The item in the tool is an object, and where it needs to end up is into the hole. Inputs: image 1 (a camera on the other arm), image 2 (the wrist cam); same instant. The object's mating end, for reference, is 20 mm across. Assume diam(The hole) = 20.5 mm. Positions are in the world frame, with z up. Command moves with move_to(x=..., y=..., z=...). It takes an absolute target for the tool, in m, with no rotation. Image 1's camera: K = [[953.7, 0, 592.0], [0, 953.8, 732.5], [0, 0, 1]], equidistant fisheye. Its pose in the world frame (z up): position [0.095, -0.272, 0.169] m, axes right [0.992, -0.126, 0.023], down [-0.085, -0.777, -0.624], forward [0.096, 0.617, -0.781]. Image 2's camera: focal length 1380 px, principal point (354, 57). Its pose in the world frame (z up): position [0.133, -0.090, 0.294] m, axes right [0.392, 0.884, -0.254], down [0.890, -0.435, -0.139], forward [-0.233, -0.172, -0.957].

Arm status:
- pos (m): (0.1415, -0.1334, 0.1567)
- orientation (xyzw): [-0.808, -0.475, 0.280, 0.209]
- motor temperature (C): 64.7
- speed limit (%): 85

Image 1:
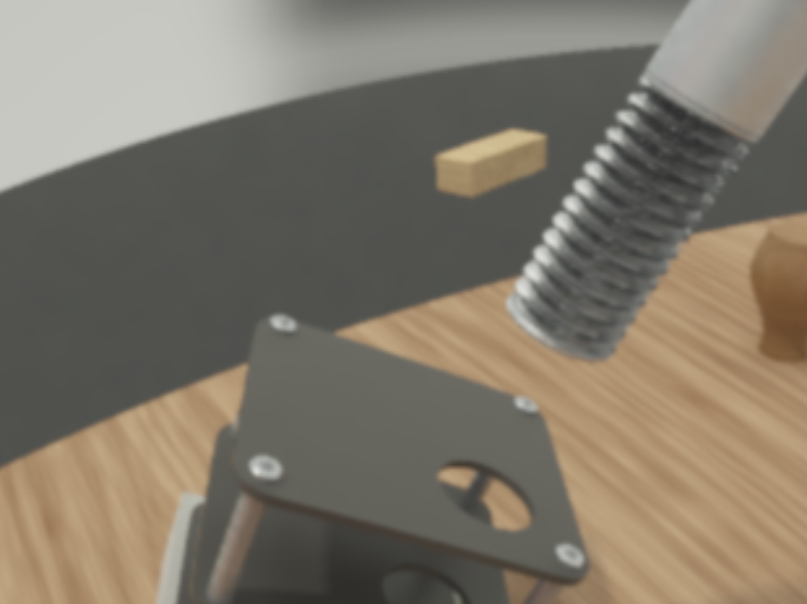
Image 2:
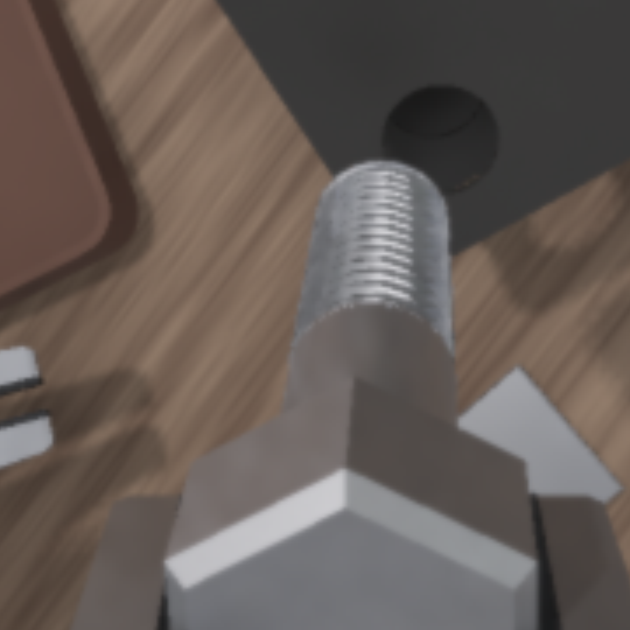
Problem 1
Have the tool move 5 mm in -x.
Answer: move_to(x=0.1365, y=-0.1334, z=0.1567)
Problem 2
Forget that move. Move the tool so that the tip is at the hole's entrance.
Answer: move_to(x=0.1286, y=-0.1263, z=0.1185)
